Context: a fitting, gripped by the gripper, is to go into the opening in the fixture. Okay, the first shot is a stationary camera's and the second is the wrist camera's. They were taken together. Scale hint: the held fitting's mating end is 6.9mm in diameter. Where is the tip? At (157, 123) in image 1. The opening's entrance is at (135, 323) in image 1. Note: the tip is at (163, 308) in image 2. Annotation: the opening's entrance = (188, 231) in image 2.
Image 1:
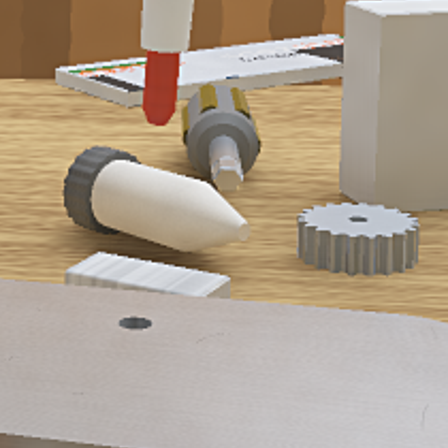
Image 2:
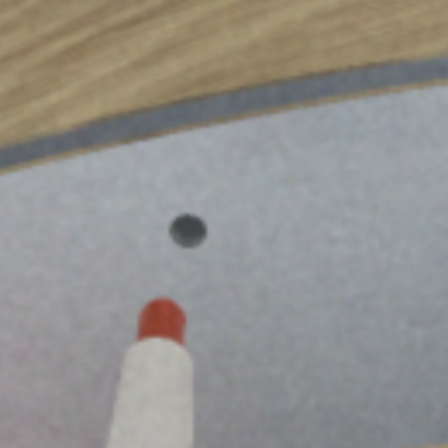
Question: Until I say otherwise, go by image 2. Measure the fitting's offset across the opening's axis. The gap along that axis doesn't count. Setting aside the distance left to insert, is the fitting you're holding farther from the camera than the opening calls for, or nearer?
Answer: Nearer
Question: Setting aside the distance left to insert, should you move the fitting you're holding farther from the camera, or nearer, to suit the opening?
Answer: Farther
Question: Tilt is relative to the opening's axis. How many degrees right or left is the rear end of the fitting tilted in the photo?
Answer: 4.8° right.
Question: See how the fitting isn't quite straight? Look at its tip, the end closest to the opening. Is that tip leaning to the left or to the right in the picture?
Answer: Left
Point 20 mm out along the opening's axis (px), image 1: (135, 231)
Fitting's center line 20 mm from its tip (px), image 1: (165, 28)
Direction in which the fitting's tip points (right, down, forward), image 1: [-0.05, 0.97, 0.25]
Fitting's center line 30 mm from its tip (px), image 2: (152, 427)
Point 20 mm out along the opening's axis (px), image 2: (174, 283)
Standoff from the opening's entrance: 41 mm
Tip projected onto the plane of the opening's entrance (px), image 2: (193, 195)
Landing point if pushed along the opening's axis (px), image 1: (156, 313)
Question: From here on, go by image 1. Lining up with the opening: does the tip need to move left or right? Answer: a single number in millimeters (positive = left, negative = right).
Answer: 4
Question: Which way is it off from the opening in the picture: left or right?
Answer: Right
